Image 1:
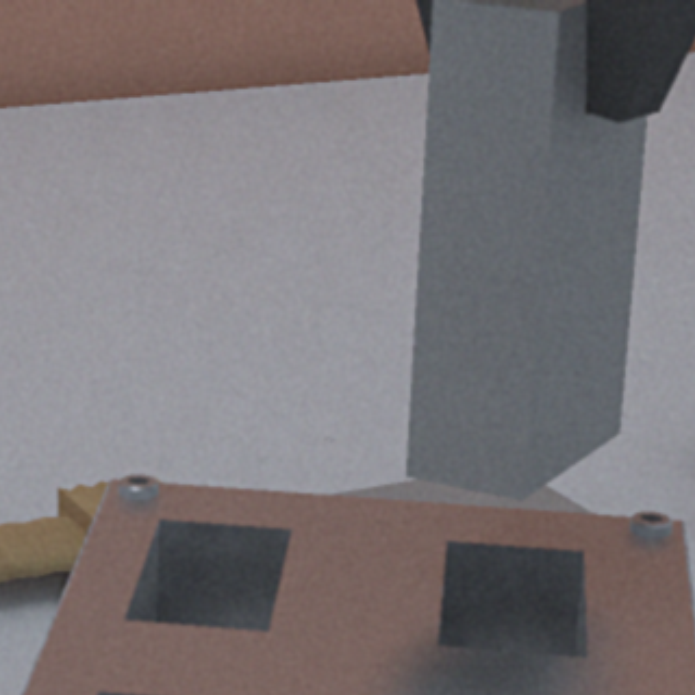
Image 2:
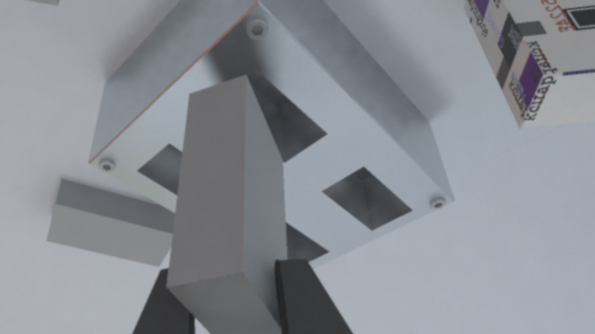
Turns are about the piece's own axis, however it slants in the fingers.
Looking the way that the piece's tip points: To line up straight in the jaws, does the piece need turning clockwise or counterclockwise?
clockwise

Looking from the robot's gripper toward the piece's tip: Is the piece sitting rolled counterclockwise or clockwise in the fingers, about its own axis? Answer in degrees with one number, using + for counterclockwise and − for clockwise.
19.3

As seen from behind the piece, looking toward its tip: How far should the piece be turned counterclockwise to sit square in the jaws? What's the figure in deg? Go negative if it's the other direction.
-19.3
